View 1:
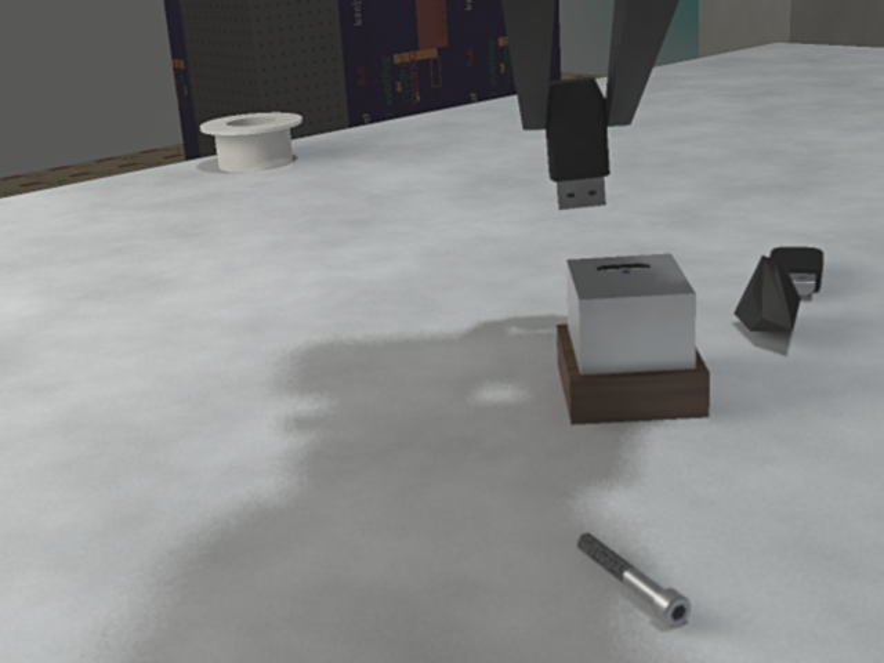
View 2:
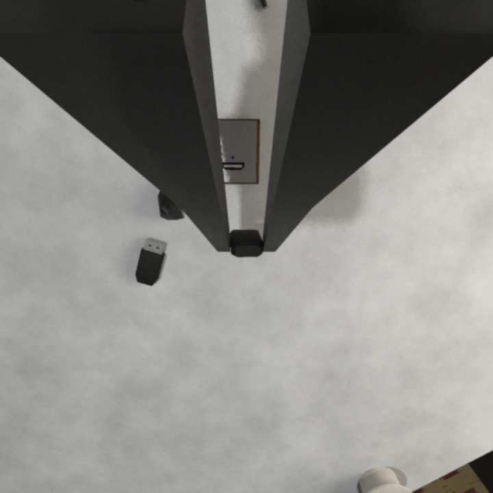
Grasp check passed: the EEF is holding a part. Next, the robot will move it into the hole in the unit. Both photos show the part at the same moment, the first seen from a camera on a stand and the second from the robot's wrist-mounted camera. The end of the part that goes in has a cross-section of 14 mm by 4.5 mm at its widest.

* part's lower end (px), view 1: (581, 206)
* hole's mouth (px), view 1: (623, 266)
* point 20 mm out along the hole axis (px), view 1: (622, 193)
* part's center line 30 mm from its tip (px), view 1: (574, 105)
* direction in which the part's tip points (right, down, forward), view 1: [0.11, 0.93, 0.34]
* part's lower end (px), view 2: (243, 232)
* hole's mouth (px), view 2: (233, 166)
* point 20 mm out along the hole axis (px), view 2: (231, 167)
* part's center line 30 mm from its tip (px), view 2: (246, 247)
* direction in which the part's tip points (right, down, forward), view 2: [-0.06, -0.31, 0.95]
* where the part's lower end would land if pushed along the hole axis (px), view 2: (243, 229)
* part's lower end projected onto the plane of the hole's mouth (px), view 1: (582, 229)
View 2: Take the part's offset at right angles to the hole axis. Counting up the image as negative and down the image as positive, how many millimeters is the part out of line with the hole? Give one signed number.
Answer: +41 mm
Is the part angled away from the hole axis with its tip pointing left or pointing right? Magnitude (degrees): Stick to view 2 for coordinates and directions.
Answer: left, 3 degrees
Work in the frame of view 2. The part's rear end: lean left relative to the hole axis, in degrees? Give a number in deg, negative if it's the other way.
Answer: -3
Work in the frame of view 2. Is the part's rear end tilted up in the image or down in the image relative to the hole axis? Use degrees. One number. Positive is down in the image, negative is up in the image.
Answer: 0
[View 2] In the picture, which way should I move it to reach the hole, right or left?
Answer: left
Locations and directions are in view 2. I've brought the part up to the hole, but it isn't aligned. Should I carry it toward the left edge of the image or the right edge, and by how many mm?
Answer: The left edge, 7 mm
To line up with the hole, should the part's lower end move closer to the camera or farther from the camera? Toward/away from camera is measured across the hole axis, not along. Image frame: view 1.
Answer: closer
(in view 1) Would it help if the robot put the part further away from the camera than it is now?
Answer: No
